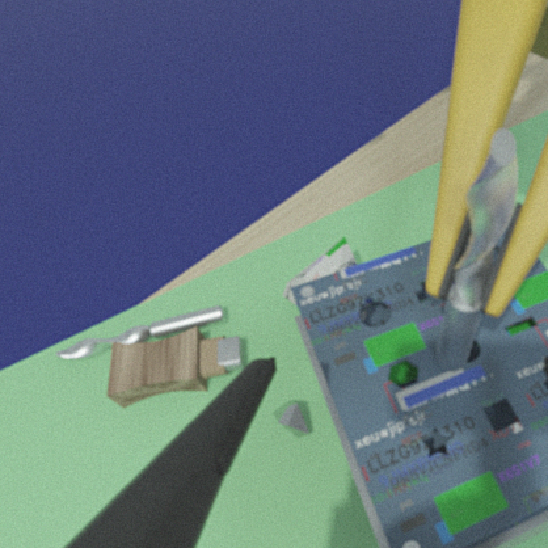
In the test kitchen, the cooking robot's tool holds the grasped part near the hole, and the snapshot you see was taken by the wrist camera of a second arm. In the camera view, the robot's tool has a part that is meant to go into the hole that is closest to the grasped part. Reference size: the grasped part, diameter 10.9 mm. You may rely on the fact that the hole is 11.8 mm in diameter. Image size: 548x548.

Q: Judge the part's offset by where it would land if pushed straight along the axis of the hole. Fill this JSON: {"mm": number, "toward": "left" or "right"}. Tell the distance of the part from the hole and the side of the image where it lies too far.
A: {"mm": 4.0, "toward": "left"}
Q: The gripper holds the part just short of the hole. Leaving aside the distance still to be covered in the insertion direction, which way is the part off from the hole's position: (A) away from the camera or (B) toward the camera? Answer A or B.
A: B
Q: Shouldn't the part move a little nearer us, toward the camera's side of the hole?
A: No
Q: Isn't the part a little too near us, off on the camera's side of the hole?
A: Yes
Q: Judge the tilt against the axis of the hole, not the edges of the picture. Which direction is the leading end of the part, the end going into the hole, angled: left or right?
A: left
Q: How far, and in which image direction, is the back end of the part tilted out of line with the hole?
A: 3° to the right
